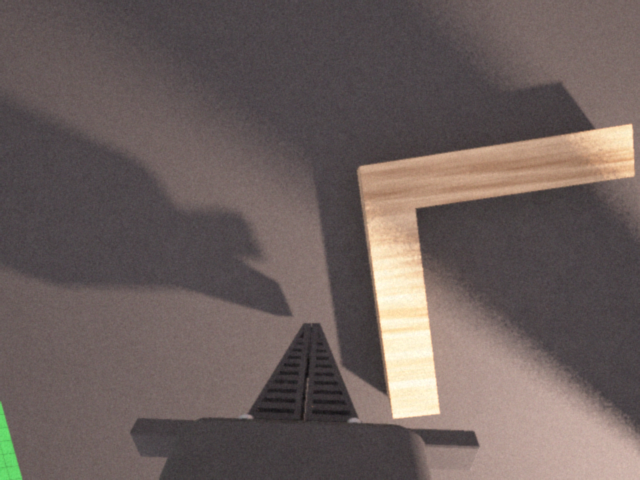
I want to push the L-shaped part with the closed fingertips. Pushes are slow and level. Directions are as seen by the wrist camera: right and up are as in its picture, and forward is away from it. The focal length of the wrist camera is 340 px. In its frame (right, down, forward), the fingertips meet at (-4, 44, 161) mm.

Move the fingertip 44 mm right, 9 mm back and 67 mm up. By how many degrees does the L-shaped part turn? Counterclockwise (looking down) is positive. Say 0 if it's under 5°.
-9

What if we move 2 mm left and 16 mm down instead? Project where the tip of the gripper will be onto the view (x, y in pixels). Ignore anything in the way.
(307, 366)
